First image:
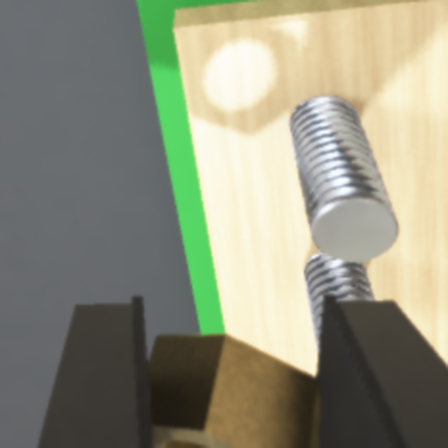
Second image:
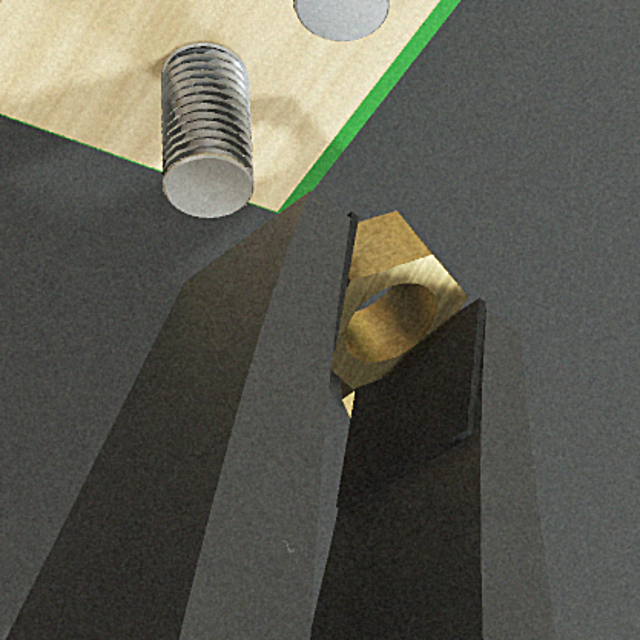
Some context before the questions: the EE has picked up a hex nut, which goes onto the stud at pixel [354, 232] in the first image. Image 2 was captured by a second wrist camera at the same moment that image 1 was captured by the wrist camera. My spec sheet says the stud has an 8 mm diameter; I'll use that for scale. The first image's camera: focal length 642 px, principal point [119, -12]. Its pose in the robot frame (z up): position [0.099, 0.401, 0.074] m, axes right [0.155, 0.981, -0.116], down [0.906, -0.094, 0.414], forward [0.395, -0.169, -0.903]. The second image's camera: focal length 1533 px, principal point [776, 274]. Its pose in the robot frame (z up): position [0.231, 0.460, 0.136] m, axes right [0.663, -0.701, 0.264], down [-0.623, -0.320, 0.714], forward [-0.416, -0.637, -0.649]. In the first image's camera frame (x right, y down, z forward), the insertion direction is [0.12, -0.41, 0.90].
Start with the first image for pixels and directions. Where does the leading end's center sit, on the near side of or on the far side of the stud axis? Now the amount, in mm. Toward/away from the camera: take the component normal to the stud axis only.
Far side, 3.9 mm

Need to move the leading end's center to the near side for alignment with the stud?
Yes

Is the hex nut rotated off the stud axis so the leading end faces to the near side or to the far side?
Near side

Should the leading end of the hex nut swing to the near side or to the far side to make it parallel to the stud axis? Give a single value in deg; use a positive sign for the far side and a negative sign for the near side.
14

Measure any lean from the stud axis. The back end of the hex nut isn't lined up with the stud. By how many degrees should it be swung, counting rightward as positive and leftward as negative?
+17°

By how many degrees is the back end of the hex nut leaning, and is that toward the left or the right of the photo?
17°, toward the left.
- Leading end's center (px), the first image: [239, 372]
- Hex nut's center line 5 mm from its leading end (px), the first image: [226, 441]
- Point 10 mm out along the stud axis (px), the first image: [383, 332]
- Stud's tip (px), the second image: [209, 188]
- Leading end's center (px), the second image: [356, 275]
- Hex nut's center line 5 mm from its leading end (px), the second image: [382, 310]
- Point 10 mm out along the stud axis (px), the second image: [211, 267]
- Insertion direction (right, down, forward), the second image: [-0.26, -0.71, 0.65]
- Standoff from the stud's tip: 10.1 mm
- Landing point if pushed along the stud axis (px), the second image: [347, 198]
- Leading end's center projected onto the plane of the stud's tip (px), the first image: [233, 272]
